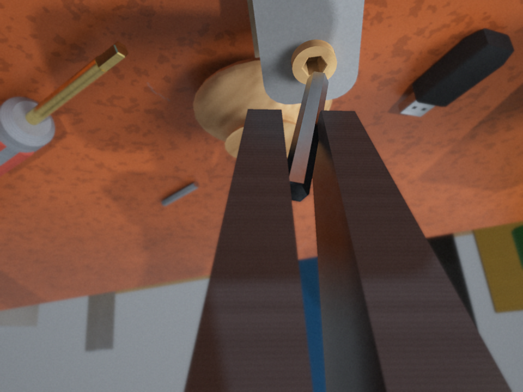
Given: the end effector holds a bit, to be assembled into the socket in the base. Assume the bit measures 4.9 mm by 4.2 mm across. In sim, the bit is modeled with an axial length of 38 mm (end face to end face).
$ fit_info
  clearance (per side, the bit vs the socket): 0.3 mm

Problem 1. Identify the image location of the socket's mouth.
[314, 66]
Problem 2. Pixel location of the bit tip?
[318, 80]
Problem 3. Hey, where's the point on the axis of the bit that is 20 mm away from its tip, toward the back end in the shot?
[307, 130]
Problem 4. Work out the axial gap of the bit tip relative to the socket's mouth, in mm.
5
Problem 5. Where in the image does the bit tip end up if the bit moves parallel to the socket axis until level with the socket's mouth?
[315, 66]
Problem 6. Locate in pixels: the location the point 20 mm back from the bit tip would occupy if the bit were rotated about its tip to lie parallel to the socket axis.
[332, 141]
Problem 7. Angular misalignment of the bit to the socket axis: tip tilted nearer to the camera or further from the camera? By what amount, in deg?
11.5° further
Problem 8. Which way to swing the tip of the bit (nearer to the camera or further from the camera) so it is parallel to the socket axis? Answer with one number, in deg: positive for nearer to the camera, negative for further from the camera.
+11.5
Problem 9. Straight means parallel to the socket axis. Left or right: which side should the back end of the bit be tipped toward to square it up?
Right
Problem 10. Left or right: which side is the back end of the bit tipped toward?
Left
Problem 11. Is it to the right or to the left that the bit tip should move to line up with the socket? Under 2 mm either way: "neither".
neither
